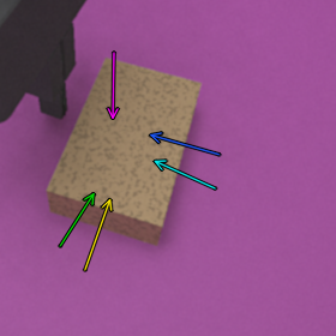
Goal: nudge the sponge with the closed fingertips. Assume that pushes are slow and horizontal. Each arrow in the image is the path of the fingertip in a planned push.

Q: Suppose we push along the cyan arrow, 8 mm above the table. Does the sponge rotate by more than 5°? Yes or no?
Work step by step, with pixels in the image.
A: The push goes from (215, 188) to (155, 161).
In the image, it goes mostly left.
The center of mass is at (129, 144). Projected to the push's height, it's at (129, 149).
The push's line passes through the center of mass.
Pushing left, through the center of mass, slides it with almost no turn.
Answer: No
